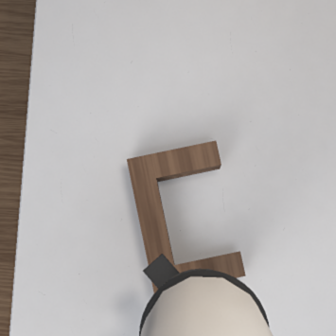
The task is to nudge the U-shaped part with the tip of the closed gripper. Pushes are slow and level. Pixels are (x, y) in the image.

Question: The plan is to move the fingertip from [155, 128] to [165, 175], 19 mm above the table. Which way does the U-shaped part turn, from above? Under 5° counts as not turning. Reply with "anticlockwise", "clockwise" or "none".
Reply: none
